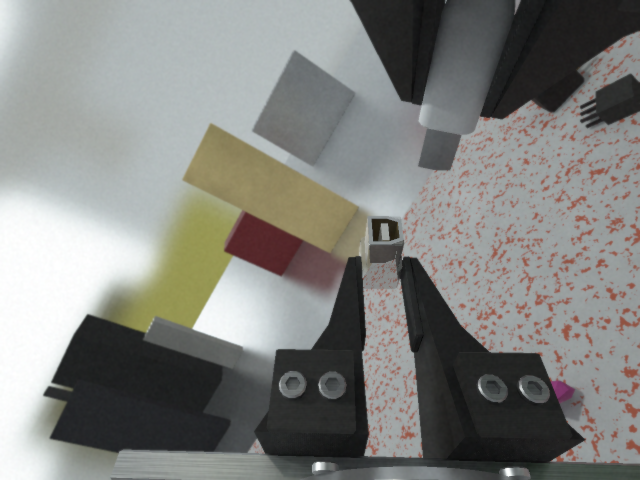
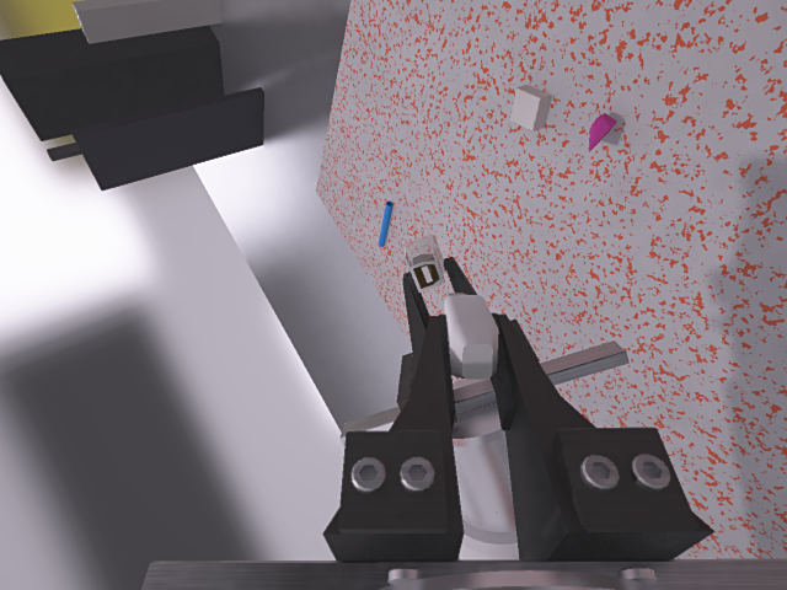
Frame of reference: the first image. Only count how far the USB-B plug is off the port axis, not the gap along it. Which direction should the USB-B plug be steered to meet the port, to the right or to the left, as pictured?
It should be steered to the left.
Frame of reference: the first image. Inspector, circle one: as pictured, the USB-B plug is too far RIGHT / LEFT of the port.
Right
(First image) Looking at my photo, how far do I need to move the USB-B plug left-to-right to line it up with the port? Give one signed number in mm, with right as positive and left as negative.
-8.8 mm
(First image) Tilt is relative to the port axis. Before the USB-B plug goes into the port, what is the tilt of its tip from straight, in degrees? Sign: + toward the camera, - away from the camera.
+6°
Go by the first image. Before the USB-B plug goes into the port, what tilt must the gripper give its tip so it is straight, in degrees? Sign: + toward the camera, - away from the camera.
-6°
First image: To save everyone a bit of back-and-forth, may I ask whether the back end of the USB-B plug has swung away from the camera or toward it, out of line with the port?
Away
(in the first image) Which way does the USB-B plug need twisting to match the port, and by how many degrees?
Counterclockwise, 19°
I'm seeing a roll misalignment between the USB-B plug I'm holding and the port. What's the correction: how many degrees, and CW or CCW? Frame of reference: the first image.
19° CCW
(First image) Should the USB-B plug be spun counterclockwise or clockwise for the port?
Counterclockwise
